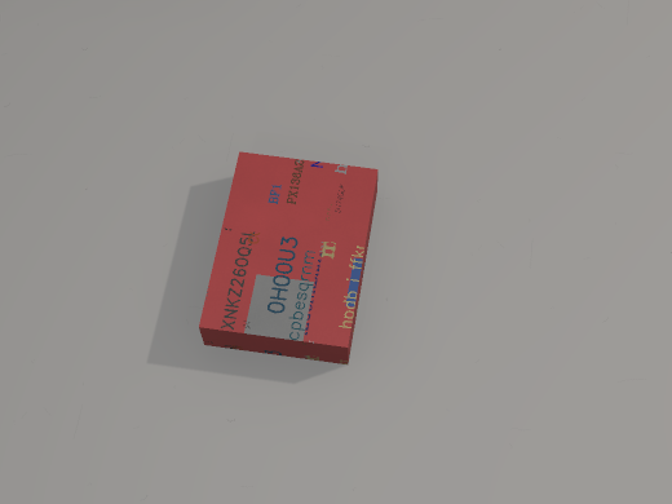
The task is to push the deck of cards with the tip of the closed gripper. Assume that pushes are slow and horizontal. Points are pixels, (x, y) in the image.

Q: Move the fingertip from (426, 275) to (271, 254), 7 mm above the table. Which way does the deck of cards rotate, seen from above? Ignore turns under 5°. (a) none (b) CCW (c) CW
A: a
